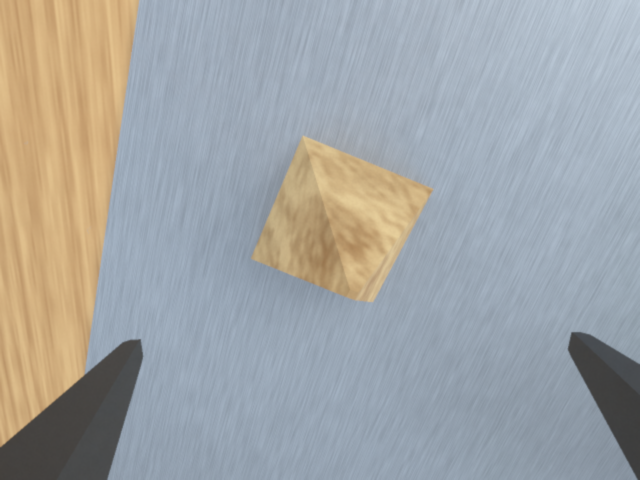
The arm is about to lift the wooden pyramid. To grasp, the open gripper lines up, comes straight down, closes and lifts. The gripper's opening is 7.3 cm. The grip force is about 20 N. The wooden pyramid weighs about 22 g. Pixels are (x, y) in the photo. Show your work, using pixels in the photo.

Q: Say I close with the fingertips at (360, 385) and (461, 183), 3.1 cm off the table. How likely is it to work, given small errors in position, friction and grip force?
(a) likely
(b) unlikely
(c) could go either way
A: Way in: clear.
Between the pads: nothing. They close 0.9 cm to the side of it.
Answer: b
